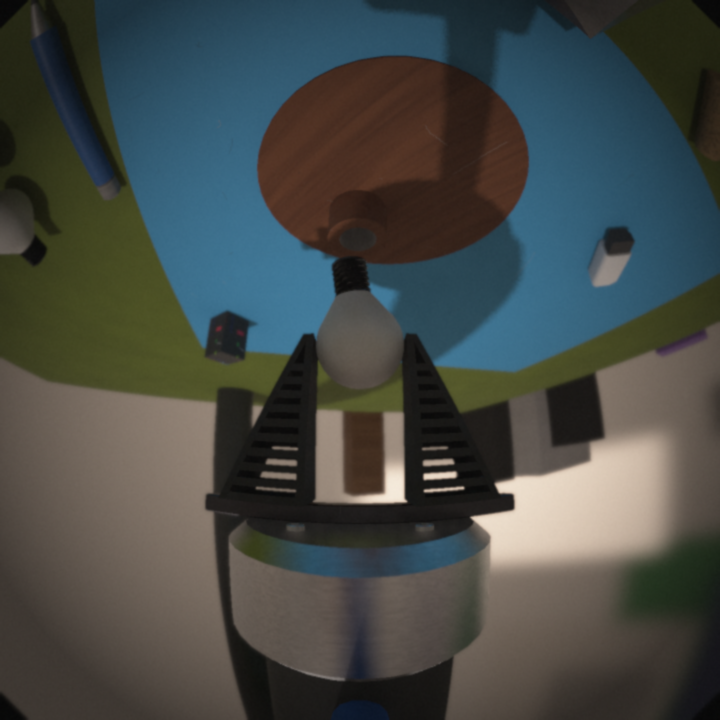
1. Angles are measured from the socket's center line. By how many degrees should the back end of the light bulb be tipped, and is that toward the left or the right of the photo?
6.9°, toward the left.
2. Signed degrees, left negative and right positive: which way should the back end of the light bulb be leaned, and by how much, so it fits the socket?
-6.9°
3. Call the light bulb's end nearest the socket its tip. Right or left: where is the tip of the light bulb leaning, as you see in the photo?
left
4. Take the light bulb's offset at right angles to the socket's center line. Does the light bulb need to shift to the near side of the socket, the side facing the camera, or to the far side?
near
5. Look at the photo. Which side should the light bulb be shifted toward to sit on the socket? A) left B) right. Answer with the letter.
B
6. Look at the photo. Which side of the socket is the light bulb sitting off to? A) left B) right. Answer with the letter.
A
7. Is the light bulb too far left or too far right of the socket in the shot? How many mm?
Left, 3.7 mm
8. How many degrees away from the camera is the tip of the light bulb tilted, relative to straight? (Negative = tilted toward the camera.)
-11.7°
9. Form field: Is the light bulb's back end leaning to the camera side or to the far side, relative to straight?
The back end leans 11.7° to the far side.
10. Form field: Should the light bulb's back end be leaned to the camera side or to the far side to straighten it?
The back end should be leaned 11.7° to the camera side.
